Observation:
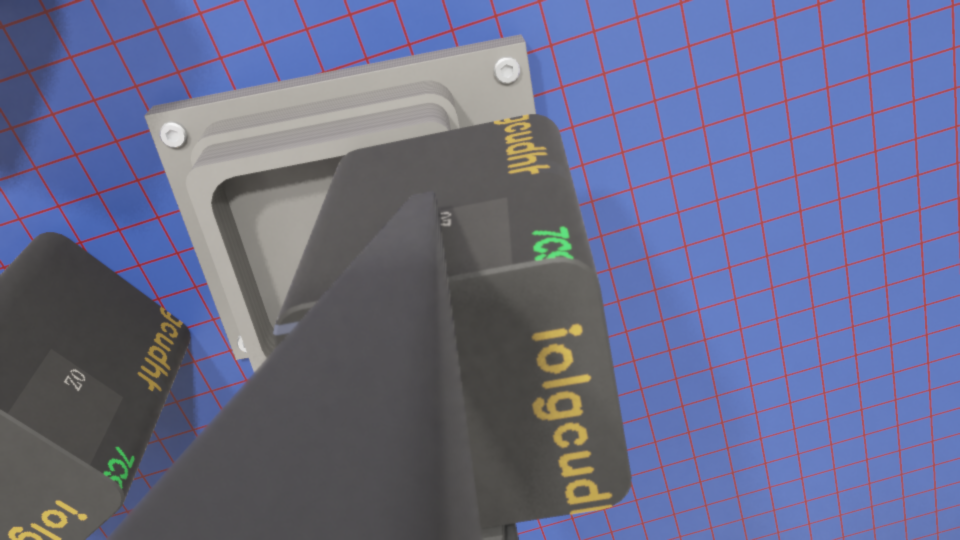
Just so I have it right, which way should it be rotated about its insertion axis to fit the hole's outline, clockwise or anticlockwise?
Clockwise
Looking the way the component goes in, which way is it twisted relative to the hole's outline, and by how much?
Counterclockwise, 2°
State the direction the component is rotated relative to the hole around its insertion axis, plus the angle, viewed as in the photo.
counterclockwise, 2°
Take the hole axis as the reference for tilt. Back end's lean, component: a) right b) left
b
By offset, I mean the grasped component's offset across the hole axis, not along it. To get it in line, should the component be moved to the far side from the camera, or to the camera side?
To the far side from the camera, 8.9 mm.
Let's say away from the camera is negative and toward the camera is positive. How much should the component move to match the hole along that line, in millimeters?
-8.9 mm
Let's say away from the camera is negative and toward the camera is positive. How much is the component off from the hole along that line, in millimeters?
+8.9 mm
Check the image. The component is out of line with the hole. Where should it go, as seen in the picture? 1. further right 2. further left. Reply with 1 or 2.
2
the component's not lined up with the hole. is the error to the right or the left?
to the right
